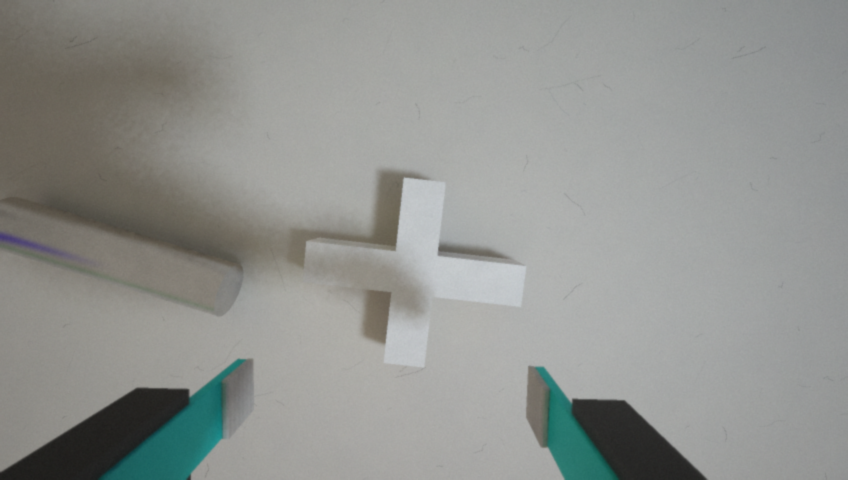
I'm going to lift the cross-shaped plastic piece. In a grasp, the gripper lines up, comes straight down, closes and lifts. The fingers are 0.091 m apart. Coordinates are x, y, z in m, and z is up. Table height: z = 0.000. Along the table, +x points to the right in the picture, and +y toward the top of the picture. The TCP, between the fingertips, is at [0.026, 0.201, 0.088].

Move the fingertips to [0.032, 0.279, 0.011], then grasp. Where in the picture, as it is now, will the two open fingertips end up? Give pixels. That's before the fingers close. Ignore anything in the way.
[323, 169] and [503, 173]

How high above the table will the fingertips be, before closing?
0.011 m

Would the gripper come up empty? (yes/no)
no

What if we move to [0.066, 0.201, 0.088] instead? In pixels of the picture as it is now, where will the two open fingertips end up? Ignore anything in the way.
[373, 384] and [646, 391]

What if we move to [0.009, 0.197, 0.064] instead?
[236, 367] and [469, 373]

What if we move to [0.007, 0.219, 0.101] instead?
[169, 344] and [474, 352]

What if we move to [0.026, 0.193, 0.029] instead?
[305, 346] and [496, 351]

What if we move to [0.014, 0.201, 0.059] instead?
[253, 354] and [479, 360]

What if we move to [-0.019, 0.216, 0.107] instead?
[66, 358] and [386, 367]

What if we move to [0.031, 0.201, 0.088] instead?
[270, 384] and [542, 391]
